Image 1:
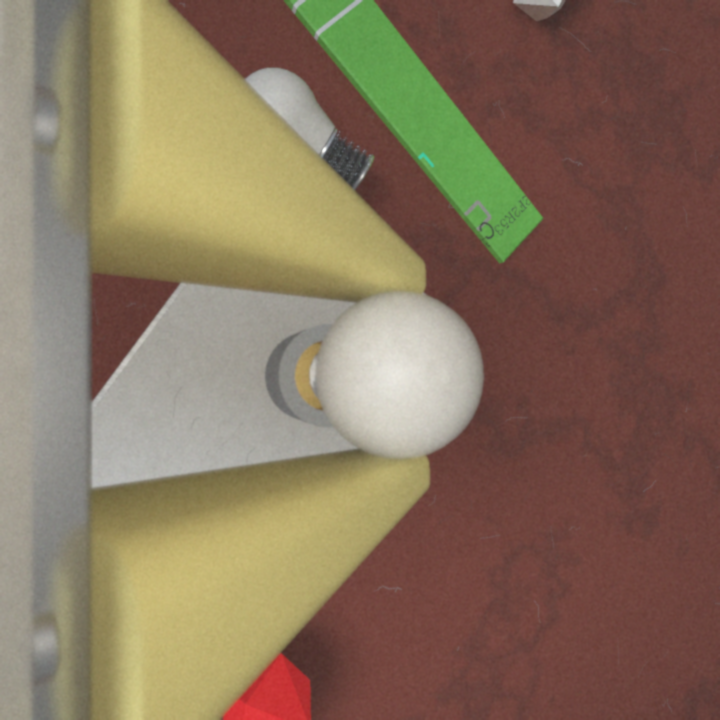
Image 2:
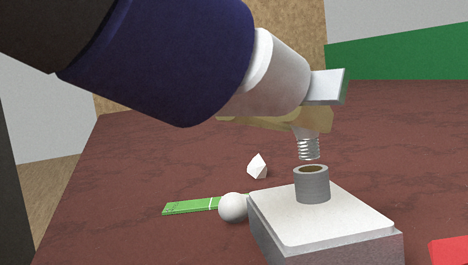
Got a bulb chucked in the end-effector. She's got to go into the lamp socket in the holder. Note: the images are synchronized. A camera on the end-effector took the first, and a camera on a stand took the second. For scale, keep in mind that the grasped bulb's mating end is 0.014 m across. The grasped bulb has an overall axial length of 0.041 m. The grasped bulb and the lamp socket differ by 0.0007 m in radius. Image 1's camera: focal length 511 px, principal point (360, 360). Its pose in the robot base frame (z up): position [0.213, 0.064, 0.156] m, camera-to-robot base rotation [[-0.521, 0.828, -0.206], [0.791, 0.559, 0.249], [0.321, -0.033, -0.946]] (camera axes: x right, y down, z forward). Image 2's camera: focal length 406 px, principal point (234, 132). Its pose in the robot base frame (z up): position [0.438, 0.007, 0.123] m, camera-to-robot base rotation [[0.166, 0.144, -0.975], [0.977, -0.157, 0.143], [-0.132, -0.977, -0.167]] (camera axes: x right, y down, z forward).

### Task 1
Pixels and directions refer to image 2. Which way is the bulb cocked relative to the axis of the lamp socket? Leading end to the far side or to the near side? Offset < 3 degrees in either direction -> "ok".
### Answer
ok

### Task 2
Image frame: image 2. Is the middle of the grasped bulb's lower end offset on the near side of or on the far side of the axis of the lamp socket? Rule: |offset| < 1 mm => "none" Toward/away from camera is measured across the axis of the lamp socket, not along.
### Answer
none
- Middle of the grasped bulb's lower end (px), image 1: (341, 375)
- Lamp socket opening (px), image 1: (330, 375)
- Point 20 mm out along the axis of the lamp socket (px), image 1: (360, 375)
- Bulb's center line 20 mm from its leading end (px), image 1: (376, 374)
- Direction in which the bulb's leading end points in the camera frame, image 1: [-0.32, 0.03, 0.95]
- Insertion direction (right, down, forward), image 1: [-0.32, 0.03, 0.95]
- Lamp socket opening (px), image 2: (310, 168)
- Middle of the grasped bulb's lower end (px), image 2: (309, 158)
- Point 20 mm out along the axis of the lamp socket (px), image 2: (307, 138)
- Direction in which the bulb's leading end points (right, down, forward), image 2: [0.13, 0.98, 0.17]
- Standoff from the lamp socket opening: 7 mm
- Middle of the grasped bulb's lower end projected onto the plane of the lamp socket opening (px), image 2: (310, 168)
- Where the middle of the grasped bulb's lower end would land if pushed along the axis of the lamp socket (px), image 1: (332, 375)
